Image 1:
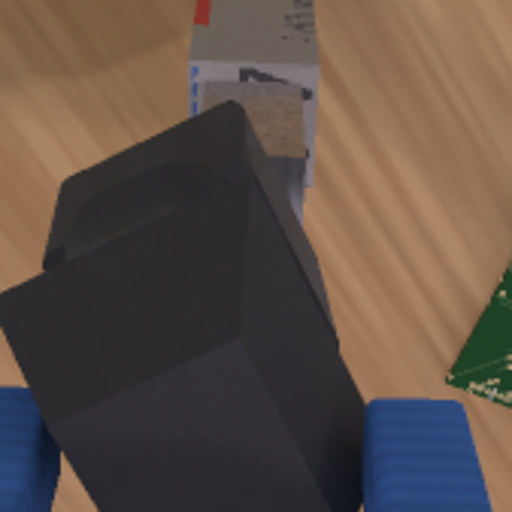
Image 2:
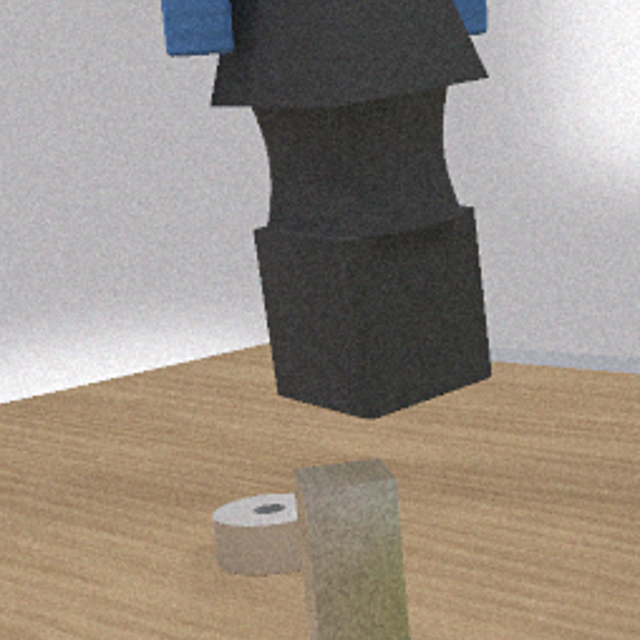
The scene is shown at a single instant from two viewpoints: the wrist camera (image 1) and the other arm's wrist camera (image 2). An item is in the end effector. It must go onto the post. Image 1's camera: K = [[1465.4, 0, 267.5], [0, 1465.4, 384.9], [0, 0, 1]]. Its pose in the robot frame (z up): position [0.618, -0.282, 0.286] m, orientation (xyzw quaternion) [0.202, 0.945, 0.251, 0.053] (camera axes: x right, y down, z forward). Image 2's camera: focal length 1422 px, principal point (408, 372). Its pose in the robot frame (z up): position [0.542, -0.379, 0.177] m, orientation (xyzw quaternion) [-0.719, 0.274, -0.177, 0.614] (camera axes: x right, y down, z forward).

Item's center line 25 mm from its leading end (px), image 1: (193, 315)
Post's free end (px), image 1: (249, 206)
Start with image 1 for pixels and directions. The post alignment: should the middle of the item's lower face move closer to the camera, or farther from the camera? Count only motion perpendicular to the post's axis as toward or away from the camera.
Farther
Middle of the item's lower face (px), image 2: (384, 386)
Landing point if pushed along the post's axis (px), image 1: (195, 185)
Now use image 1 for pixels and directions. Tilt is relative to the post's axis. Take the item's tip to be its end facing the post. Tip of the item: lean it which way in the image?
Right
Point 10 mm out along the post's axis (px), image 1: (249, 241)
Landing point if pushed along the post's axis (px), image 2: (391, 472)
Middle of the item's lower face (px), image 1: (191, 226)
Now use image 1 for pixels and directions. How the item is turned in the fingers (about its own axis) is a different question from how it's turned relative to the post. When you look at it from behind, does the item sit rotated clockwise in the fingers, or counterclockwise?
counterclockwise
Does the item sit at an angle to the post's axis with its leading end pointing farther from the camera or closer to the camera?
Farther
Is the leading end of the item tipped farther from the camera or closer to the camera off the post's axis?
Farther
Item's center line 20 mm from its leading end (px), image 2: (365, 239)
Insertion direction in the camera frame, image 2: [0.08, 0.98, 0.18]
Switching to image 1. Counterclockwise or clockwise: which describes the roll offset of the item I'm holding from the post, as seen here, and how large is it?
Counterclockwise, 27°.
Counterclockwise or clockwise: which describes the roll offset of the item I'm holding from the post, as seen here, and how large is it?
Counterclockwise, 27°.
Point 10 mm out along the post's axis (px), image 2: (336, 402)
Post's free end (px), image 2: (343, 474)
